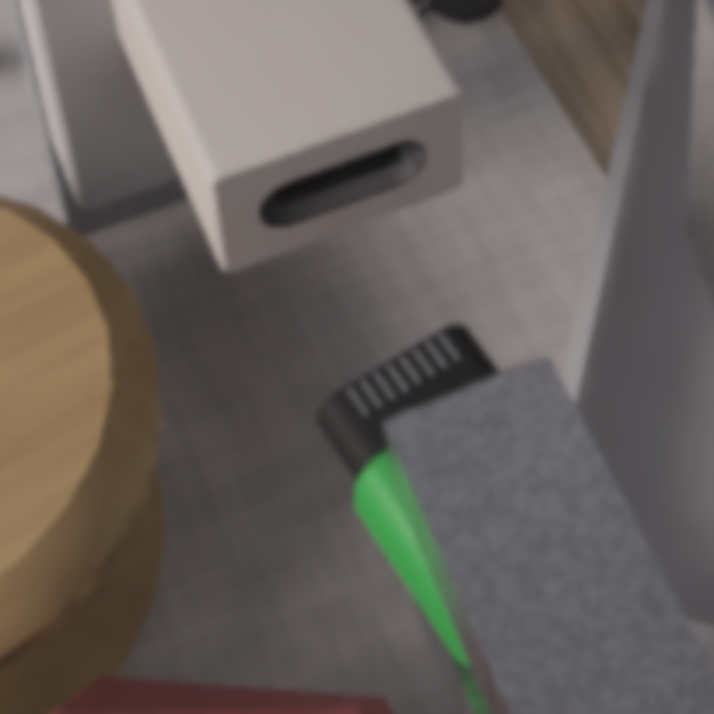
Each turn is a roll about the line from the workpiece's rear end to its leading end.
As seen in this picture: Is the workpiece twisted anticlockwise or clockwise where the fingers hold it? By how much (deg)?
Clockwise, 3°
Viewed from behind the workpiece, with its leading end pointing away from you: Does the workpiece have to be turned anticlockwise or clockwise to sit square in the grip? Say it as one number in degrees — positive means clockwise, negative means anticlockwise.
-3
